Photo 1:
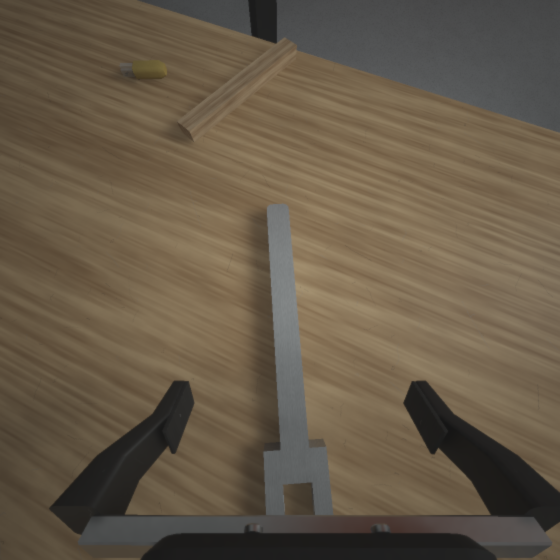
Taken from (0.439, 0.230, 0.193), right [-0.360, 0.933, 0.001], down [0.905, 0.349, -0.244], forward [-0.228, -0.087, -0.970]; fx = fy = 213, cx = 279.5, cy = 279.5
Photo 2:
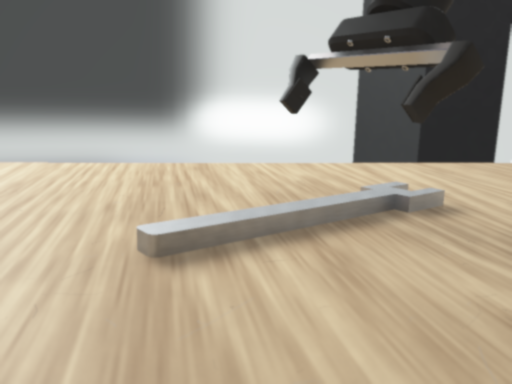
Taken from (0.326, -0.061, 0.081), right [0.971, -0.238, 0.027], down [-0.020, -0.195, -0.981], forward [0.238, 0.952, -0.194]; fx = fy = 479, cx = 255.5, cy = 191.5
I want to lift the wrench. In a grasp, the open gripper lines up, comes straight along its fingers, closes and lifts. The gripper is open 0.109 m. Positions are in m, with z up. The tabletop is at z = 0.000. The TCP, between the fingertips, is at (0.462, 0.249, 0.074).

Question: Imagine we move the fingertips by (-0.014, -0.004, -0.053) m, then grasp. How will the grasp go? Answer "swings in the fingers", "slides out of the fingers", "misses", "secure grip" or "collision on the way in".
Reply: misses

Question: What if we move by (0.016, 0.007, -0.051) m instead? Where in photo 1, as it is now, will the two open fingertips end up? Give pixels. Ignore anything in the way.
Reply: (219, 399) and (370, 399)

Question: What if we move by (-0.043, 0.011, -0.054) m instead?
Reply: (256, 324) and (393, 324)

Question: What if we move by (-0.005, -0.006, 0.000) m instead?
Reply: (186, 377) and (397, 377)

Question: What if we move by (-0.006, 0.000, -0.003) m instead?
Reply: (199, 379) and (406, 379)

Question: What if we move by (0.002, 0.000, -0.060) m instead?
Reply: (221, 374) and (361, 374)

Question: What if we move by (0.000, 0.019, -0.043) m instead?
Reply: (241, 386) and (398, 386)

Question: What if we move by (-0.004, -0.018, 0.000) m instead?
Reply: (164, 369) and (374, 369)
